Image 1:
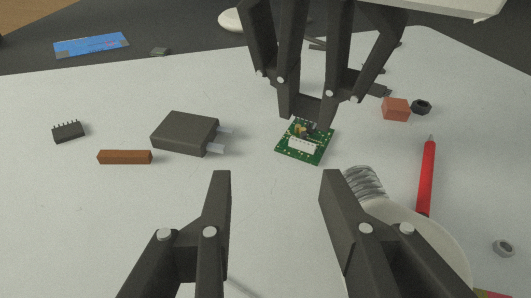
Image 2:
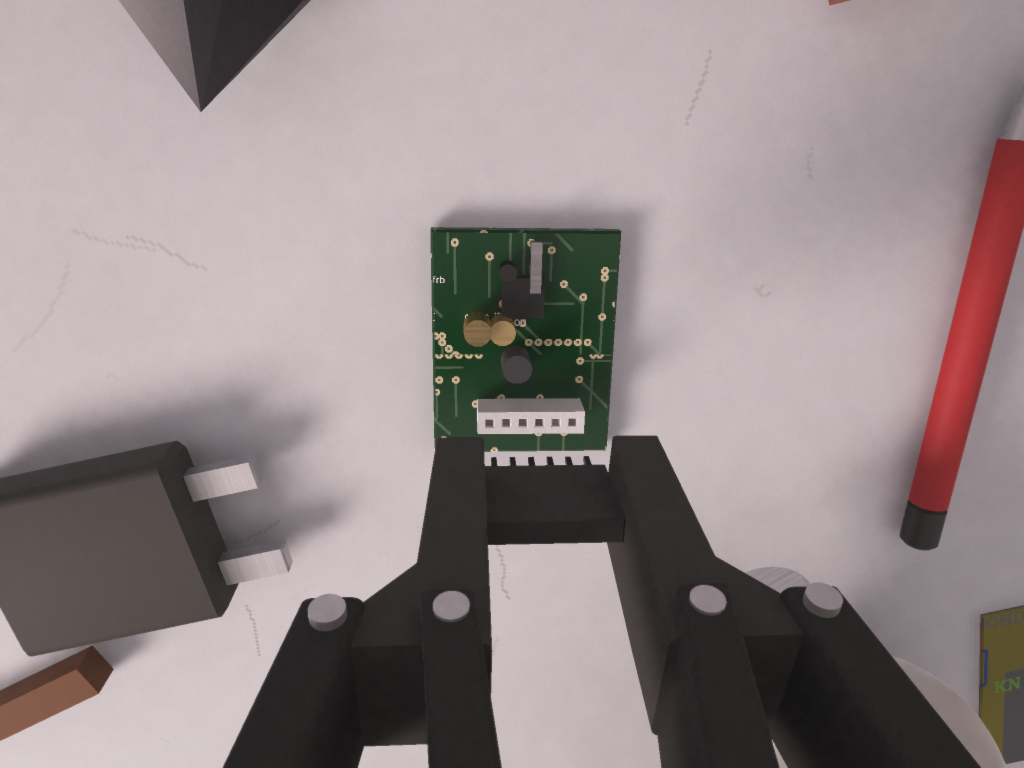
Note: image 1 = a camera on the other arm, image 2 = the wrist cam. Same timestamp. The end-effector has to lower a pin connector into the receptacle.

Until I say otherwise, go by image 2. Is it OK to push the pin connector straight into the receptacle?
Yes. It's lined up and straight, so slide it straight in.
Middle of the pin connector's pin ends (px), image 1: (305, 125)
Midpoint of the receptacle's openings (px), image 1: (302, 141)
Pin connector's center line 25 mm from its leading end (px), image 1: (310, 98)
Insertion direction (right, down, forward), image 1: [-0.04, 0.72, 0.69]
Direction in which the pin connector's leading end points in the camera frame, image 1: [-0.04, 0.72, 0.69]
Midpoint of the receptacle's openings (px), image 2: (531, 422)
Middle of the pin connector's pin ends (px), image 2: (540, 459)
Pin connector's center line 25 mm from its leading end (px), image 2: (555, 530)
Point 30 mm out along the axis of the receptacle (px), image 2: (546, 492)
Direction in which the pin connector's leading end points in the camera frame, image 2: [-0.07, -0.35, 0.93]
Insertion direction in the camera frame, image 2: [-0.07, -0.35, 0.94]
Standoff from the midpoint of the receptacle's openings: 17.4 mm
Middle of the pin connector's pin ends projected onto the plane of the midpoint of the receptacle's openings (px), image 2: (532, 422)
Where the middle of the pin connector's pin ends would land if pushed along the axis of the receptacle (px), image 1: (302, 141)

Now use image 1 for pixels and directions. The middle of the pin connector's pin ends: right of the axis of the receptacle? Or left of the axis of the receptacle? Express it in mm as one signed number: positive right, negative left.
0.2
